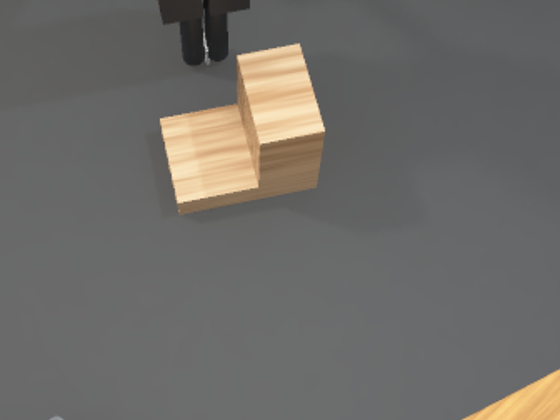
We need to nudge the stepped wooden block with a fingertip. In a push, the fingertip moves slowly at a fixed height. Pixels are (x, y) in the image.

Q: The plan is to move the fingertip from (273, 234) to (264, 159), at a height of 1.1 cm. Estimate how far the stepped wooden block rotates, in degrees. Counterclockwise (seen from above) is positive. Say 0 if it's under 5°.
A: 0
